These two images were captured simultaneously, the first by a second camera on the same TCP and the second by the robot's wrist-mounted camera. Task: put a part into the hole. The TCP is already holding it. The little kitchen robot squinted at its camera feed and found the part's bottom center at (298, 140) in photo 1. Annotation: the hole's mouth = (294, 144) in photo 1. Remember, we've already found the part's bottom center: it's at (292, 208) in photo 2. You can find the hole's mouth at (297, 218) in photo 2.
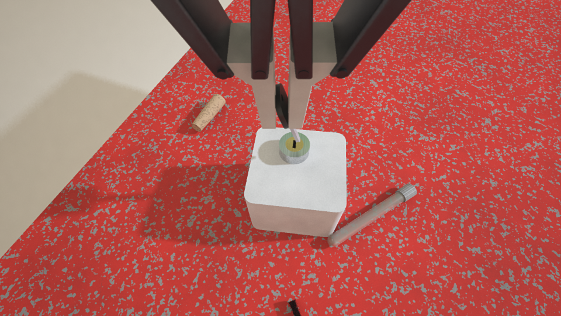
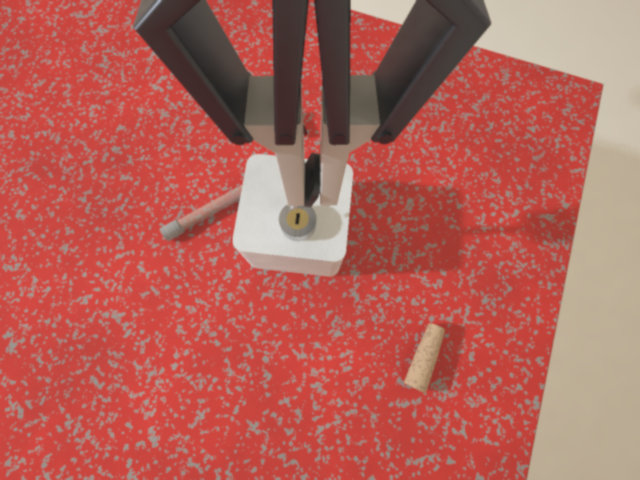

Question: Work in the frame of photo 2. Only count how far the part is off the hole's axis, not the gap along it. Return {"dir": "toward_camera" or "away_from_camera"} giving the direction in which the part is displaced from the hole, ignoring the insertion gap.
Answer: {"dir": "away_from_camera"}

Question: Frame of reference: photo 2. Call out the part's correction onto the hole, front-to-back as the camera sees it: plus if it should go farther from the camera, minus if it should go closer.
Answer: -3.5 mm

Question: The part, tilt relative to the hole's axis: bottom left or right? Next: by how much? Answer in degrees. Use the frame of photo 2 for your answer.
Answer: Left, 17°

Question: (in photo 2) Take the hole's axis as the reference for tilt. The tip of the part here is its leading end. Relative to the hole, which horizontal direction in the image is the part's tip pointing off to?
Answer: Left

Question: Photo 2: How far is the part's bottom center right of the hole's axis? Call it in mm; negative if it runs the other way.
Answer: -1.9

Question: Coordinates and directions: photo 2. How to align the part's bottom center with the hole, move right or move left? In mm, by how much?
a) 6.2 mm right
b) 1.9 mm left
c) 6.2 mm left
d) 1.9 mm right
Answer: d
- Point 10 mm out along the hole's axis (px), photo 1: (295, 135)
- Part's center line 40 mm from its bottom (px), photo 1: (280, 99)
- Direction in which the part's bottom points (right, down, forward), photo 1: [0.31, 0.50, 0.81]
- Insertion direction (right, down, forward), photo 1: [0.01, 0.54, 0.84]
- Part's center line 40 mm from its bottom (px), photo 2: (314, 175)
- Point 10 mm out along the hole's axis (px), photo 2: (296, 212)
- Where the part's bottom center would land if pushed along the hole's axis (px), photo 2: (293, 213)
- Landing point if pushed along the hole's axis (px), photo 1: (298, 147)
